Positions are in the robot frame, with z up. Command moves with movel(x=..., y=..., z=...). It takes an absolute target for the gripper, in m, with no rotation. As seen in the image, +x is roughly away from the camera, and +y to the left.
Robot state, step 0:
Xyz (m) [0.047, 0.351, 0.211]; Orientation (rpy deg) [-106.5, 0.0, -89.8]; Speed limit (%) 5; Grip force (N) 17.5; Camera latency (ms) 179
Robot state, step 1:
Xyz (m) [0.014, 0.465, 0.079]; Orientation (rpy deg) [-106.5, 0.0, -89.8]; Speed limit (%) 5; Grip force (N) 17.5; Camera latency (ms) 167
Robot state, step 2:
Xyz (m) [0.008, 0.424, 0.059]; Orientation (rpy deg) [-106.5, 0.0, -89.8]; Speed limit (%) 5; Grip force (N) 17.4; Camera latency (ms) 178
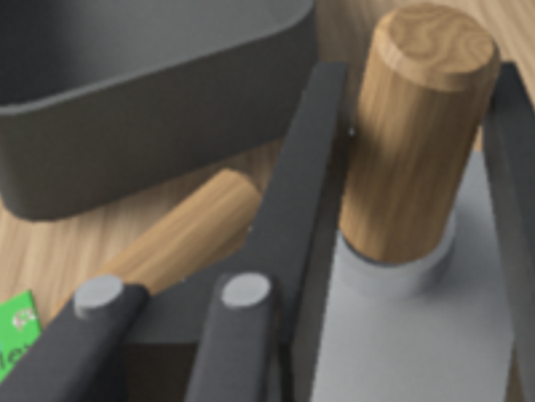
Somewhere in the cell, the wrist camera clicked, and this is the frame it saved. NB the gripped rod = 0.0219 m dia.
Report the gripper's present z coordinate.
0.059 m
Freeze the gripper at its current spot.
movel(x=0.008, y=0.424, z=0.059)
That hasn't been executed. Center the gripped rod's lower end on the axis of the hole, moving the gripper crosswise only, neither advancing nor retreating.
movel(x=0.017, y=0.424, z=0.059)
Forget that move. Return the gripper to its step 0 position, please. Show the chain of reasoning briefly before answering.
Now at [0.008, 0.424, 0.059]
Move by [0.039, -0.073, 0.152]
x: 0.008 + 0.039 = 0.047
y: 0.424 - 0.073 = 0.351
z: 0.059 + 0.152 = 0.211
Final answer: movel(x=0.047, y=0.351, z=0.211)
